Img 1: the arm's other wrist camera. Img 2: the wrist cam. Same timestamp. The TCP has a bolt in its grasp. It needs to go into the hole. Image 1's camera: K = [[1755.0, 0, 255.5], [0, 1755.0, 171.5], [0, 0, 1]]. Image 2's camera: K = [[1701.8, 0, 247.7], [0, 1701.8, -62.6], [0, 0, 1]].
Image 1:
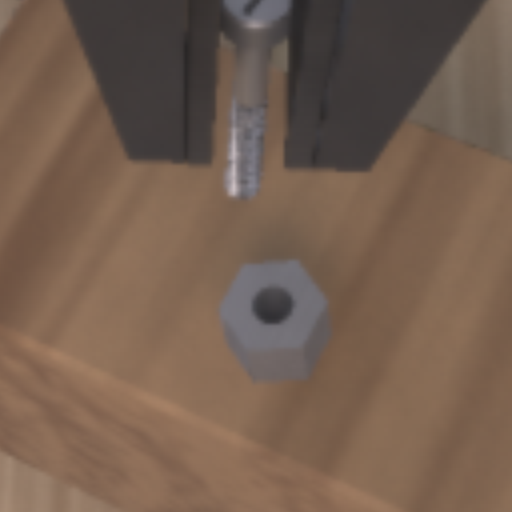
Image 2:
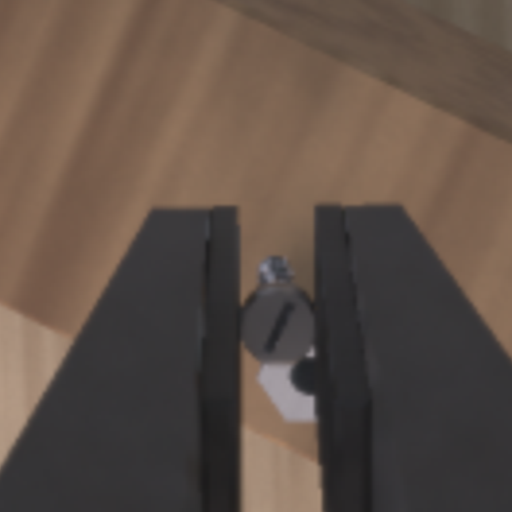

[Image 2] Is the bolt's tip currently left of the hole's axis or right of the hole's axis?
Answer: Left
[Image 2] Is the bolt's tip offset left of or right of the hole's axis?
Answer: Left
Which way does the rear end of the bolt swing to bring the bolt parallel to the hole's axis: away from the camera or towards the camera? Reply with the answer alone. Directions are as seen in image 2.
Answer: Away
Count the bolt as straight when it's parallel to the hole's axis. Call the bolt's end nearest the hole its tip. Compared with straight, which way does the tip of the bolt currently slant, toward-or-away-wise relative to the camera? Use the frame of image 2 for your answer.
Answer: Away from the camera
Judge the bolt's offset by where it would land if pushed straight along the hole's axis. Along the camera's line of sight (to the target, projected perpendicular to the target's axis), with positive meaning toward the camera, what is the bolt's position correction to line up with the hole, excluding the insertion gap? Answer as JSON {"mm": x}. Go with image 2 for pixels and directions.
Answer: {"mm": -8.8}
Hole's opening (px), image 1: (272, 305)
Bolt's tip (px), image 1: (243, 186)
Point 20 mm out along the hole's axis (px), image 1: (252, 192)
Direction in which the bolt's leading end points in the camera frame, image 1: [-0.05, 0.61, 0.79]
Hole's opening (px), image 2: (309, 376)
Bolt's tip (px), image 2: (274, 272)
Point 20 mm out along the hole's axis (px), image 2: (283, 473)
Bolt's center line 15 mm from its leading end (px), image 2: (277, 304)
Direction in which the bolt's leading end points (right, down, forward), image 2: [0.00, 0.03, 1.00]
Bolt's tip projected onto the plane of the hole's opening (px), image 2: (278, 262)
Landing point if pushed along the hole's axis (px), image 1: (245, 201)
